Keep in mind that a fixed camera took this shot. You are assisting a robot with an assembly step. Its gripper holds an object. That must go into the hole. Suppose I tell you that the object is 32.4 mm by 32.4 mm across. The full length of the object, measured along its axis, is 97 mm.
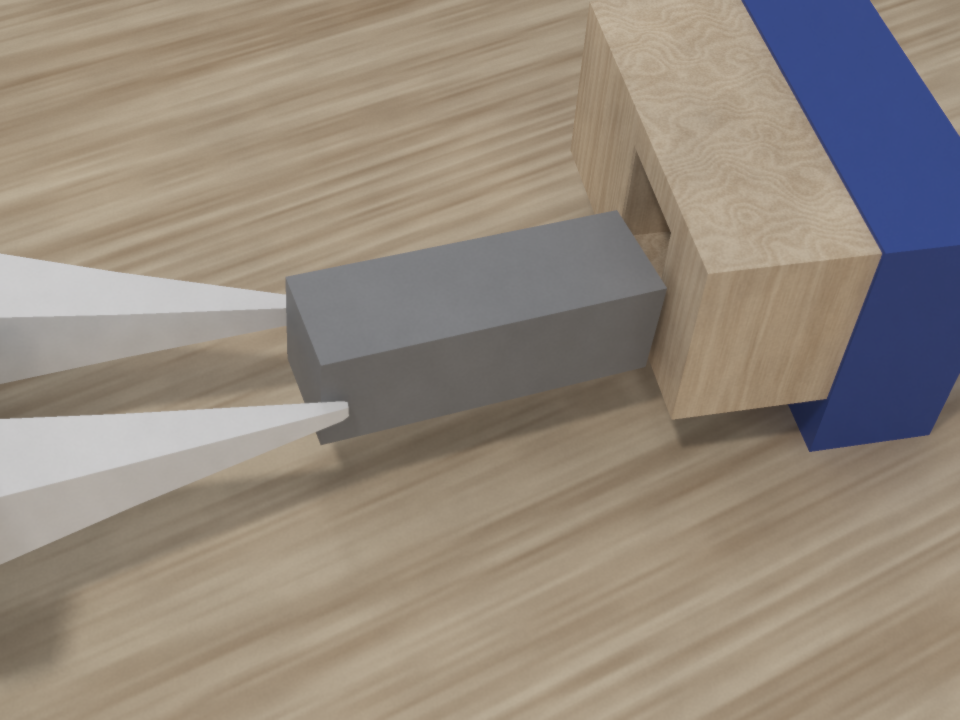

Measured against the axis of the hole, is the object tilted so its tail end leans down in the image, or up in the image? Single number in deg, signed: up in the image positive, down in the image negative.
-5
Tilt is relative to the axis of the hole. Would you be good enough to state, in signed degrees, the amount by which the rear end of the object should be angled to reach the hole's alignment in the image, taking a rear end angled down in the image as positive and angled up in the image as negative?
-5°
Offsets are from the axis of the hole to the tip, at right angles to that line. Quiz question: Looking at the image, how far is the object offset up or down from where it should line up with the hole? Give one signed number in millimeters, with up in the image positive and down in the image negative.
-14.9 mm
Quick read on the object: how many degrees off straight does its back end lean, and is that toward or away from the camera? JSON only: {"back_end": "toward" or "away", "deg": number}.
{"back_end": "toward", "deg": 8}
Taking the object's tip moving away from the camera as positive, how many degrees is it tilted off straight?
8°
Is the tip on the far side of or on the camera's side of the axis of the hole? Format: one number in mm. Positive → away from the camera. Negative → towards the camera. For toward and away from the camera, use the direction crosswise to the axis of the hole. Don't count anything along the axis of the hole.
1.0
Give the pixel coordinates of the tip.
(631, 288)
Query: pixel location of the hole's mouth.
(642, 235)
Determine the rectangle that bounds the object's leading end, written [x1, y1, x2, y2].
[599, 210, 667, 366]
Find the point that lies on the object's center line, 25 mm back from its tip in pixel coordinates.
(551, 306)
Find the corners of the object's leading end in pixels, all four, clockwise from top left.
(617, 210), (667, 288), (645, 366), (599, 289)
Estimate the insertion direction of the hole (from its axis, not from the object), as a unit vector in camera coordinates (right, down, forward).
[0.98, -0.12, 0.17]
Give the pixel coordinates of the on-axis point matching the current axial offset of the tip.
(626, 236)
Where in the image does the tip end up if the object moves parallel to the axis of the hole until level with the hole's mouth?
(647, 287)
